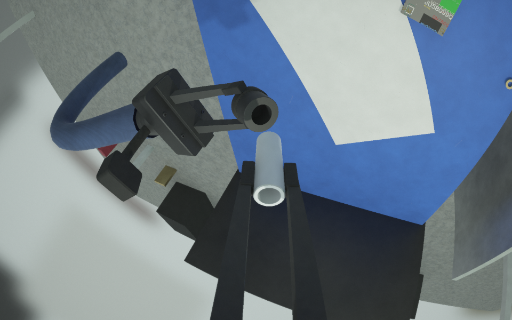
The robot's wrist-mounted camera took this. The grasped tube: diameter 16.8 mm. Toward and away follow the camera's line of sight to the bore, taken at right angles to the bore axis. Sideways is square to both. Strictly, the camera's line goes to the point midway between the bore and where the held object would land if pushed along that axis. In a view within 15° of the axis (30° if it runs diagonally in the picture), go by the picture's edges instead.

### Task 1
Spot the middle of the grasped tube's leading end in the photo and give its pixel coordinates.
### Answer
x=268, y=141

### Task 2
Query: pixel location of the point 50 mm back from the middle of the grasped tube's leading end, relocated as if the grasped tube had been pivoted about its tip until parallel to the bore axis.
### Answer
x=308, y=182

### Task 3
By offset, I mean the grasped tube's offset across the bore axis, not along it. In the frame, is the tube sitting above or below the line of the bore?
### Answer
Below

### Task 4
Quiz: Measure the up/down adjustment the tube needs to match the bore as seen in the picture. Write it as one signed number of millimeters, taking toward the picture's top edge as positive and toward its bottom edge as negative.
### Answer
+10.9 mm

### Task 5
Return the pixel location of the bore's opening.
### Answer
x=261, y=114

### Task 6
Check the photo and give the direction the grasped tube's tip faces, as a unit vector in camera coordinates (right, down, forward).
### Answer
[0.04, -0.61, 0.79]

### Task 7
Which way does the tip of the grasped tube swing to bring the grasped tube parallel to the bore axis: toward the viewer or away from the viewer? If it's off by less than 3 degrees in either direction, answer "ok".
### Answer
toward

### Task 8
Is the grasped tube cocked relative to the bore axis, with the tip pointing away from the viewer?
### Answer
yes

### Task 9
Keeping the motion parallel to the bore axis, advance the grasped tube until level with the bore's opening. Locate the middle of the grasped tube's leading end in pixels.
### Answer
x=253, y=126

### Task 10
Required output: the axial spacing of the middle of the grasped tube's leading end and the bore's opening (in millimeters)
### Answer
27.6 mm
